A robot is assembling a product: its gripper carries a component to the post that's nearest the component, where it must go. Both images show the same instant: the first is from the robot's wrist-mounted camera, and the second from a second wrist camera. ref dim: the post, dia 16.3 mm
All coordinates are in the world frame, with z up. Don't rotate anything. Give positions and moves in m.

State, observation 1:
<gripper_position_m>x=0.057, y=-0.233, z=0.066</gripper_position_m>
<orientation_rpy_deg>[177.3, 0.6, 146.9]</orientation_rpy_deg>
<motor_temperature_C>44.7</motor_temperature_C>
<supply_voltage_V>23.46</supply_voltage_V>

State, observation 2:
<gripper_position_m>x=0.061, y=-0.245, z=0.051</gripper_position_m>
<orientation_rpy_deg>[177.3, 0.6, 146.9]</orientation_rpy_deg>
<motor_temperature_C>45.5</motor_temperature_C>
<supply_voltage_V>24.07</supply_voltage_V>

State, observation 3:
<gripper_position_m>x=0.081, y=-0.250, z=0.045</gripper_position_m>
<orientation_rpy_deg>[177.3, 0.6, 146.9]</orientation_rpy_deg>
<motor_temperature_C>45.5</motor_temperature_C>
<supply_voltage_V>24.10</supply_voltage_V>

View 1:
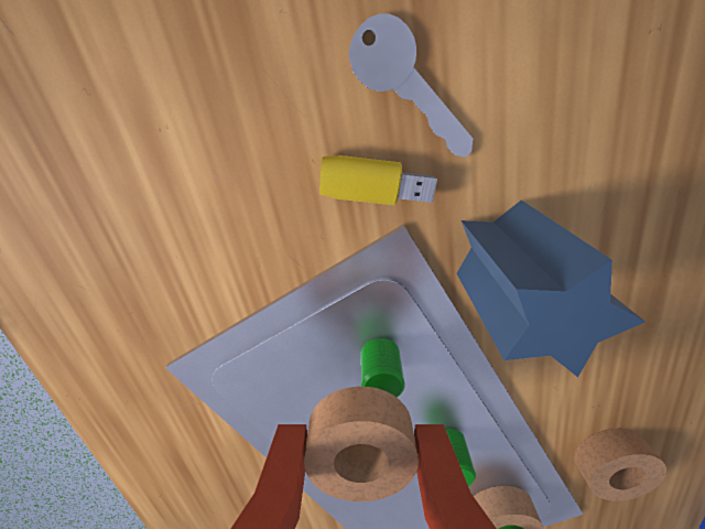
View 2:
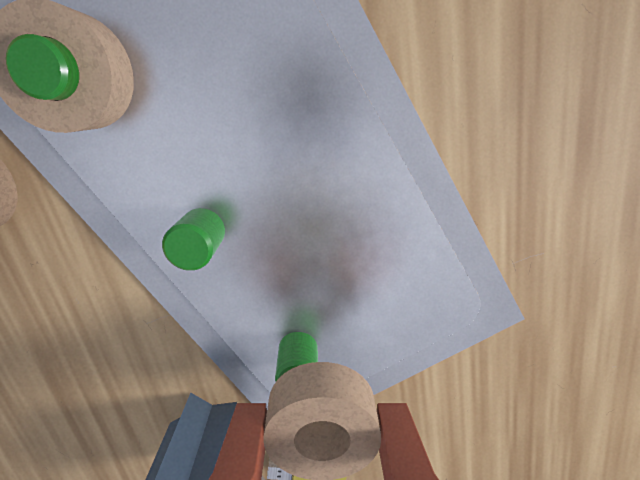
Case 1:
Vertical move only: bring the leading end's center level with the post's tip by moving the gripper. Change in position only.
x=0.000, y=0.000, z=-0.014

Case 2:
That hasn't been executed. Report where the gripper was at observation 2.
x=0.061, y=-0.245, z=0.051

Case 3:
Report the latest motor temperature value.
45.5 C
